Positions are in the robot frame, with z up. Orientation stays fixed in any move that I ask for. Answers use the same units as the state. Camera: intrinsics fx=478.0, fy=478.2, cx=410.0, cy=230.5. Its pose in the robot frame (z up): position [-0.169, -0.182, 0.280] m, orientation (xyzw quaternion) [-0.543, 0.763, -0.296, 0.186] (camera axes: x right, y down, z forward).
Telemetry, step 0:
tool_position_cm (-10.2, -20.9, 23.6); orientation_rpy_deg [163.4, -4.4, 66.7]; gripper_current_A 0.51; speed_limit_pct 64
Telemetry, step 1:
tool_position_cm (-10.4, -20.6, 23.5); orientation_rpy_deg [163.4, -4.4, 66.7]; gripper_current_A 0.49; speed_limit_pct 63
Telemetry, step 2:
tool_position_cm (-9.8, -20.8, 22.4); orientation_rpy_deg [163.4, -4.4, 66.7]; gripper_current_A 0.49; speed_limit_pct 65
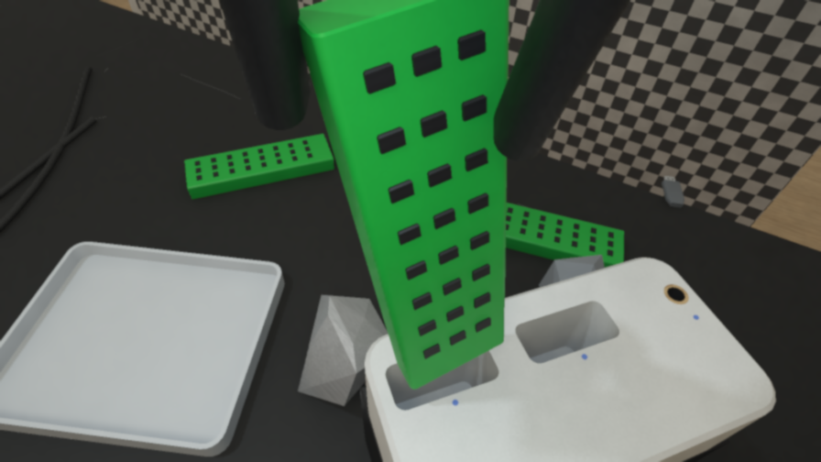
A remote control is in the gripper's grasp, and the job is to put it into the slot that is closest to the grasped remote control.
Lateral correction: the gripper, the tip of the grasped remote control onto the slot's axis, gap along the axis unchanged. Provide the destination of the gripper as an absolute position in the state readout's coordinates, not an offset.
(-9.9, -20.6, 22.4)
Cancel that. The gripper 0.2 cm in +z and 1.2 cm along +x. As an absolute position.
(-8.6, -20.8, 22.6)
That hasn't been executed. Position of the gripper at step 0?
(-10.2, -20.9, 23.6)
